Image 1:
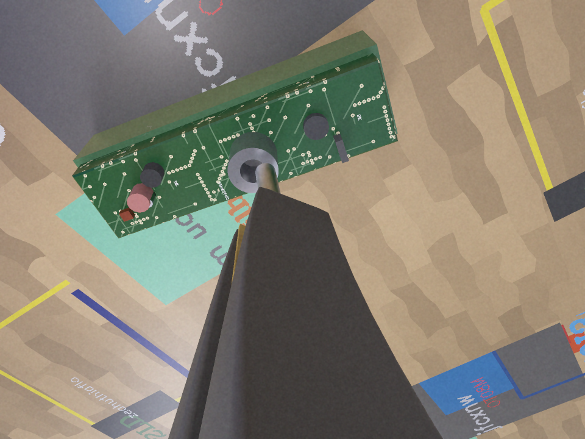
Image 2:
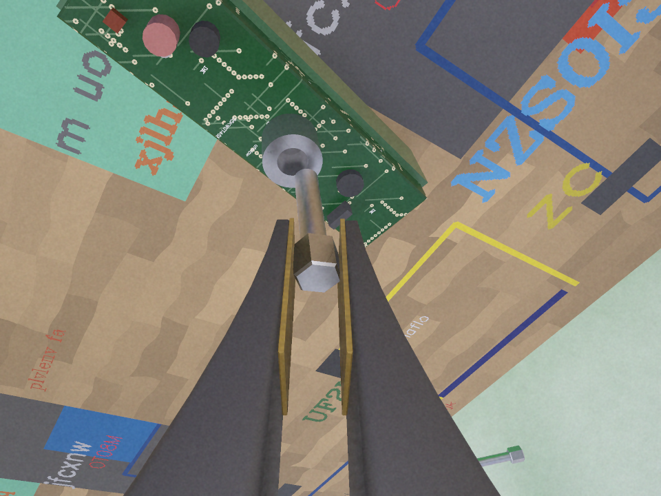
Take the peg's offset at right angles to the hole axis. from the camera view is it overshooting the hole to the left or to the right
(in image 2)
to the right
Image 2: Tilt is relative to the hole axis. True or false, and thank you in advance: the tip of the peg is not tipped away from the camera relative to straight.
True
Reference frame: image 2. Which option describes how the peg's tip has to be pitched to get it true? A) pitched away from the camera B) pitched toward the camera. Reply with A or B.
A
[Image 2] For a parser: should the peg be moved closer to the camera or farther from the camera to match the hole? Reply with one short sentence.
It should be moved closer to the camera.
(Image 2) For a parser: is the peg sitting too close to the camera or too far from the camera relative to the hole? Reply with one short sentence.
It is too far from the camera.
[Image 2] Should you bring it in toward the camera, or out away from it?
In toward the camera
